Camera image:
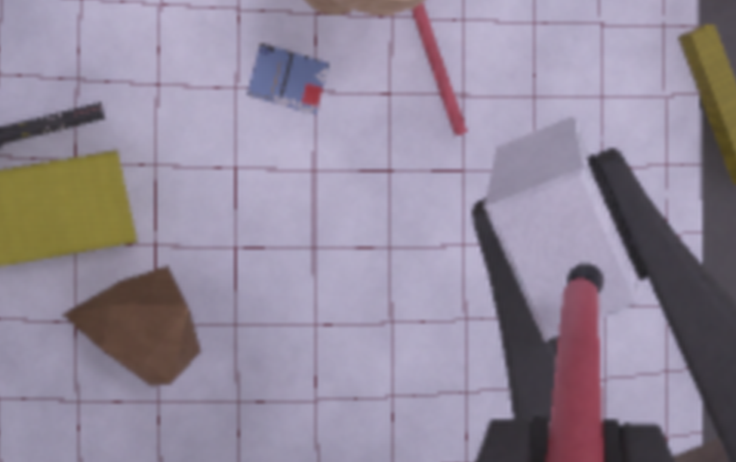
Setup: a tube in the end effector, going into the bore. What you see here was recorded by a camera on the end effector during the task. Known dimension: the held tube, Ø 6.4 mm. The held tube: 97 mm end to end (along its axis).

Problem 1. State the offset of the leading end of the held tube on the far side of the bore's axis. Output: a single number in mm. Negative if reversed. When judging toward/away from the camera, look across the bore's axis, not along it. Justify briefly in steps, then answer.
Leading end at (580, 296), bore at (585, 280)
Gap along the axis ≈ 9.8 mm
Pushed straight in, it lands at (578, 280)
Its miss has a component of 1.4 px nearer to the camera
Scale that way ≈ 5.02 px/mm
Offset = 1.4 / 5.02 = 0.3 mm
Answer: -0.3
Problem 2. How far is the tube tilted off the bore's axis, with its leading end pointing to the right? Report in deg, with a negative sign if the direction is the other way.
2
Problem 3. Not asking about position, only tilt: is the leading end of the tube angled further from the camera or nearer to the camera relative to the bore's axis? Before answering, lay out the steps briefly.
If it were straight, the tube would be seen about 18° from end-on
It's seen about 15° from end-on
Its tail end leans 18 - 15 = 3° nearer to the camera, so its leading end points further from the camera
Answer: Further
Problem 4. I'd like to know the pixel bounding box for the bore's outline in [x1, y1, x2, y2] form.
[566, 263, 604, 298]
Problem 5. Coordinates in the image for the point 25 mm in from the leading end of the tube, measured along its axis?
(579, 335)
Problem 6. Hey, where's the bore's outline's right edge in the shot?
(604, 278)
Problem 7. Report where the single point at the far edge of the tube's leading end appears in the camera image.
(582, 312)
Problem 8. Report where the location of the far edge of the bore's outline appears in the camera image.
(587, 298)
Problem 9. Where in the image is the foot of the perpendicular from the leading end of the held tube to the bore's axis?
(587, 296)
